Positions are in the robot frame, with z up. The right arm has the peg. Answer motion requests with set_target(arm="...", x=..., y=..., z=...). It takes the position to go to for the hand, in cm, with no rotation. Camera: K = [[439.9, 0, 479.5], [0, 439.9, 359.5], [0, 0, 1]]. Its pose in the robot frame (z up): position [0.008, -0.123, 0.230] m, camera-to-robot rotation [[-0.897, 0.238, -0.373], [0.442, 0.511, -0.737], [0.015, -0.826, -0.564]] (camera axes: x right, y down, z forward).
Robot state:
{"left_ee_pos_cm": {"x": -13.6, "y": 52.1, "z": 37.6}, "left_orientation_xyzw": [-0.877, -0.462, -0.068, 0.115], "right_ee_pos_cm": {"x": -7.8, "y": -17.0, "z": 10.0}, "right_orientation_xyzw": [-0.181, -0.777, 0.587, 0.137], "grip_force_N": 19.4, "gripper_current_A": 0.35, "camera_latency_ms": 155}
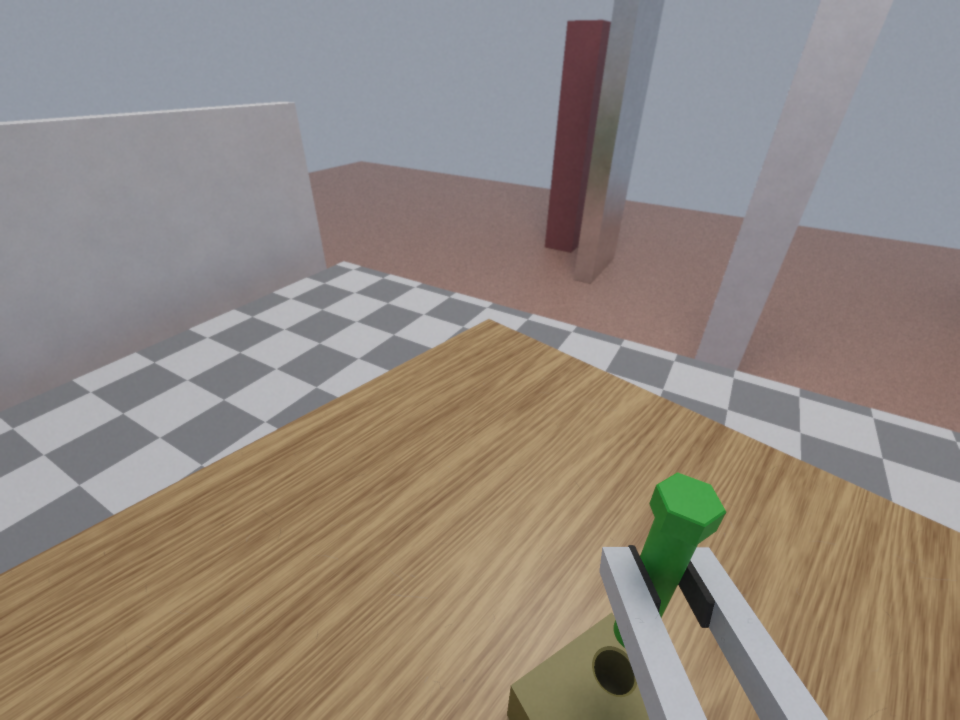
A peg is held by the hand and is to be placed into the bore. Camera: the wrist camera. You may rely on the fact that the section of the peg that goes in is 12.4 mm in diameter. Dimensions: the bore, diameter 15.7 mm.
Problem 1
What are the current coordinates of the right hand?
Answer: {"x": -7.8, "y": -17.0, "z": 10.0}
